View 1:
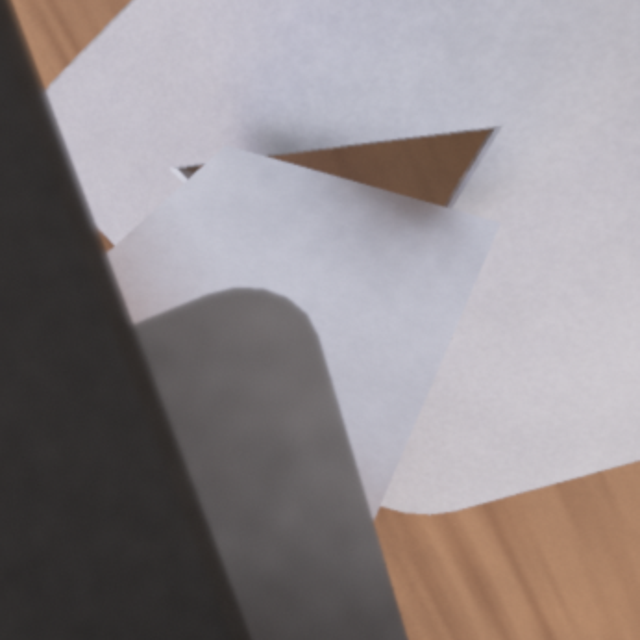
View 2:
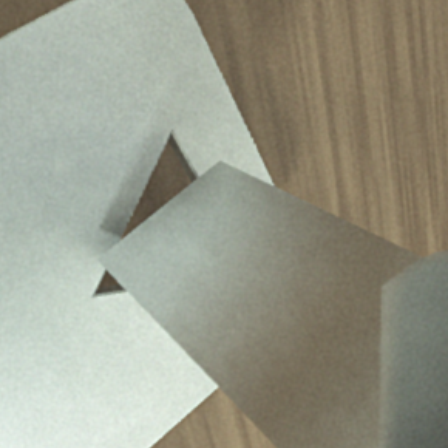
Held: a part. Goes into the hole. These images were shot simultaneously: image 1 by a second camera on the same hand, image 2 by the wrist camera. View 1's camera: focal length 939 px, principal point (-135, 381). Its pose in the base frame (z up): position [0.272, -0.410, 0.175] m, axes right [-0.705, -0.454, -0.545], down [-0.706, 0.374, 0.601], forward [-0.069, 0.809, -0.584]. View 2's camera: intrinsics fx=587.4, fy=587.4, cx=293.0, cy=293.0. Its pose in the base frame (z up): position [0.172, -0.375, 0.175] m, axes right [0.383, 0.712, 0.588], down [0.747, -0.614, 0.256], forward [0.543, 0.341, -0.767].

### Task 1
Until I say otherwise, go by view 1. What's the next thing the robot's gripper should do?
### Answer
Swing the part's back end 4° to the right and 7° further from the camera, pivoting on its tip. Turn it 24° anticlockwise, as seen from its back end. Then guide it straight in.
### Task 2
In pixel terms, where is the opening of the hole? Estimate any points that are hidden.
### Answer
(331, 227)
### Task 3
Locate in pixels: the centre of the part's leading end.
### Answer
(331, 245)
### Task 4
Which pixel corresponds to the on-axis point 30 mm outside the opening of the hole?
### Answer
(273, 343)
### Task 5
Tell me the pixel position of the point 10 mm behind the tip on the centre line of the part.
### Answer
(311, 273)
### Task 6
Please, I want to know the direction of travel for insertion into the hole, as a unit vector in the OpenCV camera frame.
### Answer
[0.54, -0.60, 0.58]
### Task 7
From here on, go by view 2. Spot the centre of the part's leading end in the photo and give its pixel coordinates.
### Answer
(181, 239)
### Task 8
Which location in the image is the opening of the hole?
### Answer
(176, 234)
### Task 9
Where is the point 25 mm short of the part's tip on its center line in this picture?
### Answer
(233, 278)
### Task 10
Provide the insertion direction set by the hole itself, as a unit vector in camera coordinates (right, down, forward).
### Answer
[-0.59, -0.26, 0.77]
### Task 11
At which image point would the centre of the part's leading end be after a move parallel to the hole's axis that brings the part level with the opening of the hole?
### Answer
(171, 235)
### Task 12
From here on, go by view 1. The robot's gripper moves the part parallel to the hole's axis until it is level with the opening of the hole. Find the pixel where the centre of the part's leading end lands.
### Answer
(340, 226)
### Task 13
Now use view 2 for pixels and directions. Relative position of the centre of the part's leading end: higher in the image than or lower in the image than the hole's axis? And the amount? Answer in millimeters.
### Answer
0.5 mm lower
